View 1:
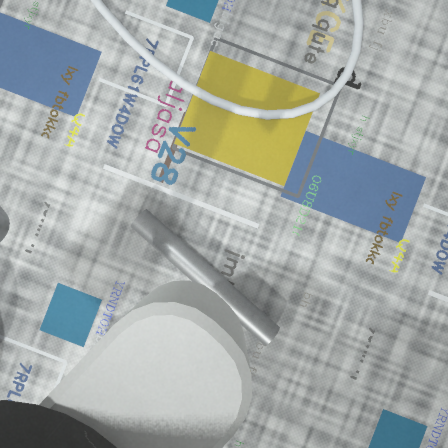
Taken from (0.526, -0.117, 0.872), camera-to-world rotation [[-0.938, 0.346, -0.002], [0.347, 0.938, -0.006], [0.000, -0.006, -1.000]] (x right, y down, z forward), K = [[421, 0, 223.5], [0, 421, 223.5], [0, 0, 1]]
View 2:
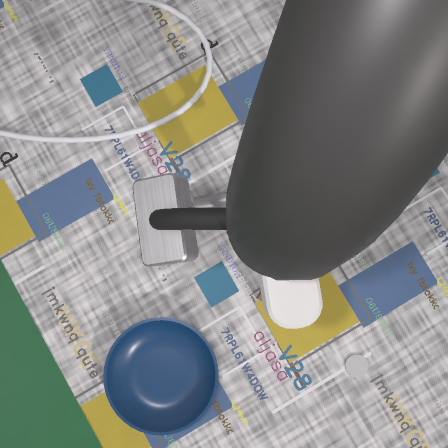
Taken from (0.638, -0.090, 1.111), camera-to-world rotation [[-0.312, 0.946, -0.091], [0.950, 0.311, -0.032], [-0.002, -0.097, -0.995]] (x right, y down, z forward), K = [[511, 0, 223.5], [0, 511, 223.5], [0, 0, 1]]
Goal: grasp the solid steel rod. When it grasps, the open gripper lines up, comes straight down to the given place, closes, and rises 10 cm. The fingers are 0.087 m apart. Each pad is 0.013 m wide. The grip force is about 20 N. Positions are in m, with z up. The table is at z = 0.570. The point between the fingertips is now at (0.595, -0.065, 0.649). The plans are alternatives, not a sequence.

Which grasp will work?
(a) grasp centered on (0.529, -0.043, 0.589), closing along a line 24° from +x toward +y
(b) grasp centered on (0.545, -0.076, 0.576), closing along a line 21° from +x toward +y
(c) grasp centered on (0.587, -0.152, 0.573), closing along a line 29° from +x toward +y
(b)

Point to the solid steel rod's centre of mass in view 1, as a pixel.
(205, 276)
